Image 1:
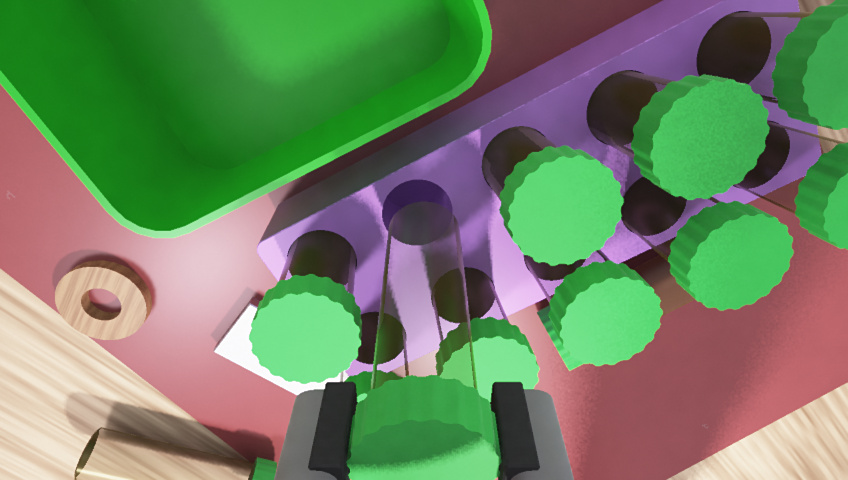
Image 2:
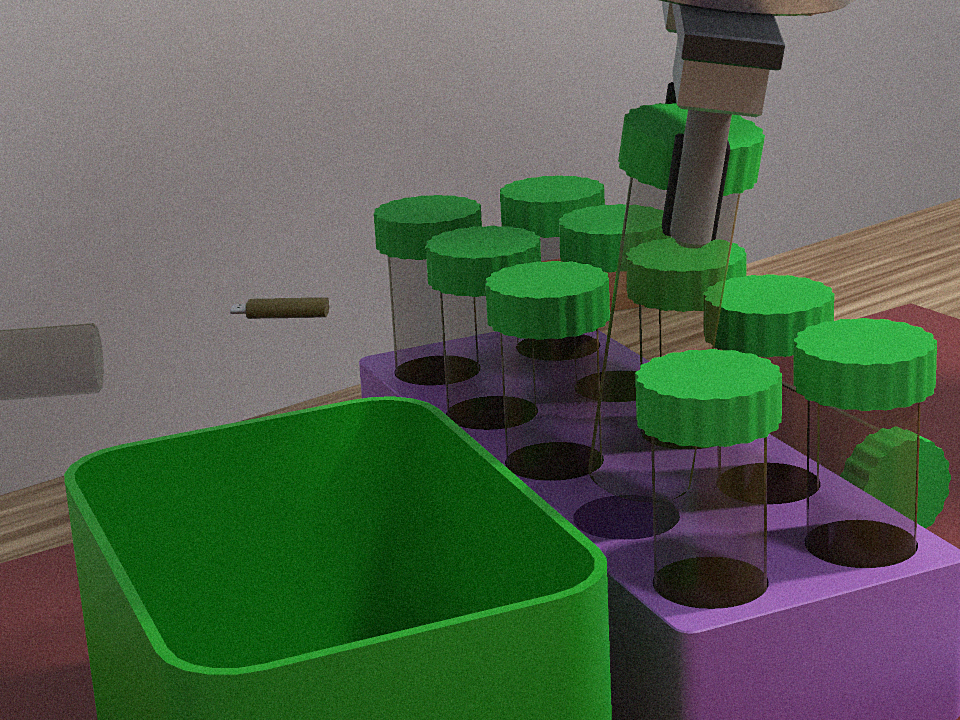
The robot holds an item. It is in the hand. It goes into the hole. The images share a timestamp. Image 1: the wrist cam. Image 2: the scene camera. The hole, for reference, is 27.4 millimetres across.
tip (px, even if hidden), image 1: (424, 231)
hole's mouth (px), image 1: (417, 213)
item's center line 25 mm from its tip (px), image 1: (424, 272)
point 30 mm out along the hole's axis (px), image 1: (424, 246)
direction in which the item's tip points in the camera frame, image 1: [0.00, -0.55, 0.84]
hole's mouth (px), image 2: (626, 516)
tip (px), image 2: (639, 479)
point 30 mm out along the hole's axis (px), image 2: (623, 407)
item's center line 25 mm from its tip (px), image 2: (652, 391)
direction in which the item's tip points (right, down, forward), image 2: [-0.10, 0.90, 0.43]
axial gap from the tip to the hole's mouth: 9.7 mm
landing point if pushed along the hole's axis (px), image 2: (639, 513)
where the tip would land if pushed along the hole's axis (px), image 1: (421, 221)
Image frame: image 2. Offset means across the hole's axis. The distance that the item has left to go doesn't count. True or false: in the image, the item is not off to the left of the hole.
True
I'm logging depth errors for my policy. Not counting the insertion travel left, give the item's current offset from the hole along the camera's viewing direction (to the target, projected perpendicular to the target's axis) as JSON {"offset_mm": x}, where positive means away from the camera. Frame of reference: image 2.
{"offset_mm": 1.7}
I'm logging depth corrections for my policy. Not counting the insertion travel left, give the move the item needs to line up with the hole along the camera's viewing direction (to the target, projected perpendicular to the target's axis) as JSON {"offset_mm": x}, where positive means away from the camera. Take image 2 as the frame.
{"offset_mm": -1.7}
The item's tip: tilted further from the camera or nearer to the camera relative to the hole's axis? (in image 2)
further
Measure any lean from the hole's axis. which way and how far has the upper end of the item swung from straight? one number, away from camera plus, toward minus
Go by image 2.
-5°
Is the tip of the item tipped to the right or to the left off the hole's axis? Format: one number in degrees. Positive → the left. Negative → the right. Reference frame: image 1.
-7
